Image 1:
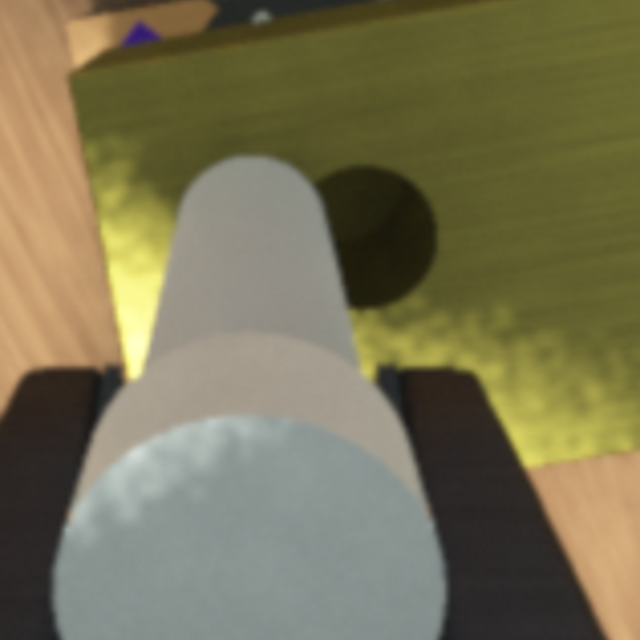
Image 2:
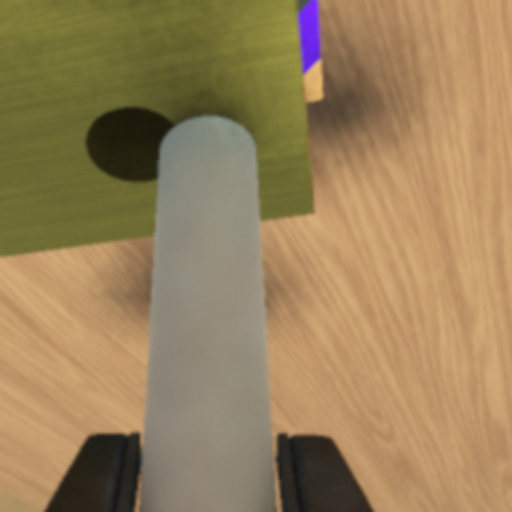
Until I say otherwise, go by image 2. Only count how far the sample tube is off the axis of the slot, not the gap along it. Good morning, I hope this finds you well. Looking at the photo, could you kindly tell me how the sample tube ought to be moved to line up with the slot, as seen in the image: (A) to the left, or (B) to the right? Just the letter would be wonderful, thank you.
A
